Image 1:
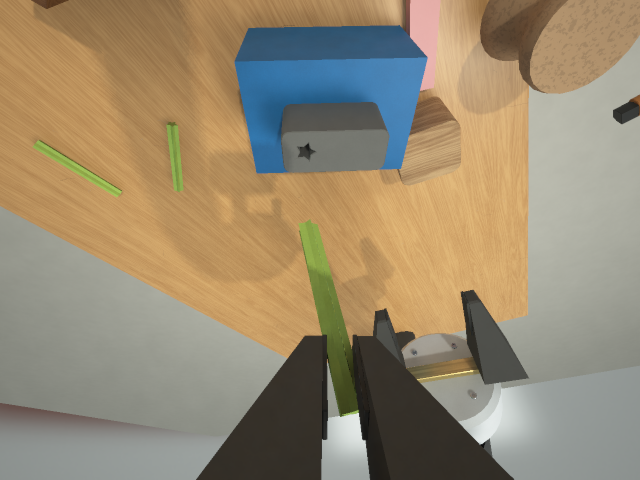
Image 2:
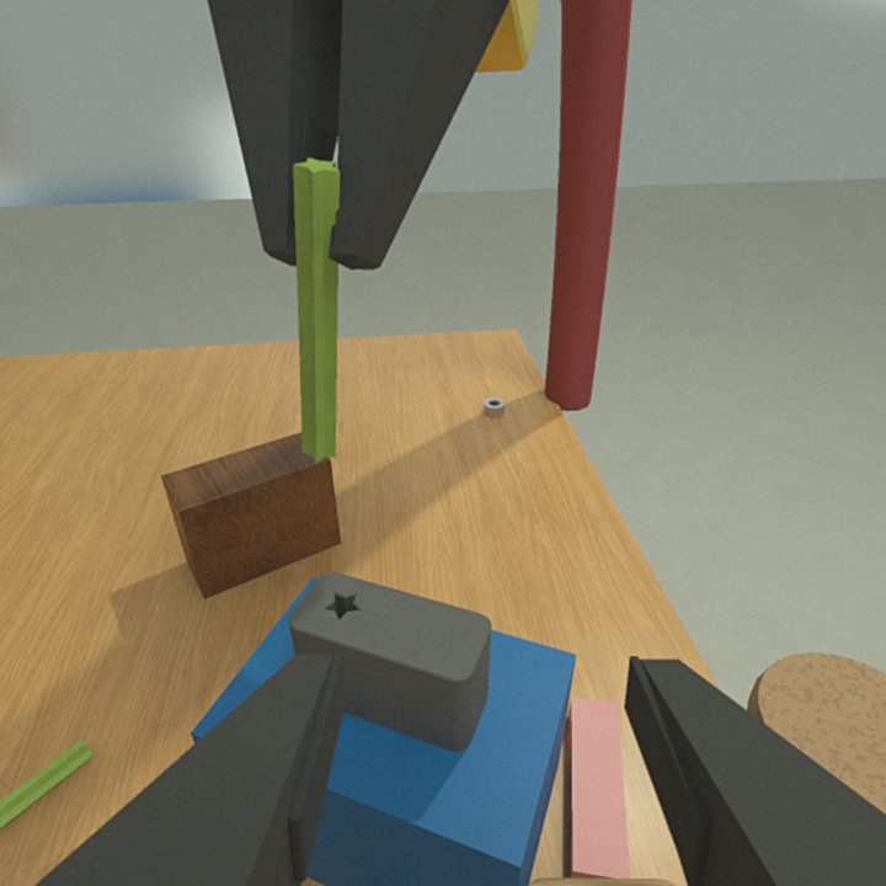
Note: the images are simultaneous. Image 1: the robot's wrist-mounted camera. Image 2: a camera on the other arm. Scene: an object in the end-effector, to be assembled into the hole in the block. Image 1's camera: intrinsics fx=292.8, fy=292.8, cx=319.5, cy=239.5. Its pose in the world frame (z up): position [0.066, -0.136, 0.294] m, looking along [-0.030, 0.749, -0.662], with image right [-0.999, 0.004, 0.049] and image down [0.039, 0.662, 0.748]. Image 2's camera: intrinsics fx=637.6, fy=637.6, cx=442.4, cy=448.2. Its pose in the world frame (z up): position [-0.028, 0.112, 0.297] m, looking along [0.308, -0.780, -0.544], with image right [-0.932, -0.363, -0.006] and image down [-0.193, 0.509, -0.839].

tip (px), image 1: (307, 225)
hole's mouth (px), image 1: (305, 152)
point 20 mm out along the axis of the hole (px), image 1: (306, 170)
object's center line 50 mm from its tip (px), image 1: (329, 316)
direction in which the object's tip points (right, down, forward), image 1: [-0.21, -0.78, 0.59]
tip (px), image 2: (320, 451)
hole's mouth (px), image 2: (342, 604)
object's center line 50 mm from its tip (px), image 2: (319, 306)
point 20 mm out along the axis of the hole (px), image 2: (337, 564)
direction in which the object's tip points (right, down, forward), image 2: [-0.12, 0.76, 0.64]
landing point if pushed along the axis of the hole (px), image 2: (340, 605)
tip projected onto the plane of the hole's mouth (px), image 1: (305, 153)
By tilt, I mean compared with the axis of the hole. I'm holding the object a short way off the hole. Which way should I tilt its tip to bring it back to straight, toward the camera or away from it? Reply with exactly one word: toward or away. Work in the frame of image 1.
away
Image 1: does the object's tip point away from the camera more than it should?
no
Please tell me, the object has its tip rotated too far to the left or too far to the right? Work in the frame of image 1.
Too far to the left.
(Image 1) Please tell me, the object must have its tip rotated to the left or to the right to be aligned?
To the right.
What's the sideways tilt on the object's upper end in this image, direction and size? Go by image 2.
Right, 5.3°
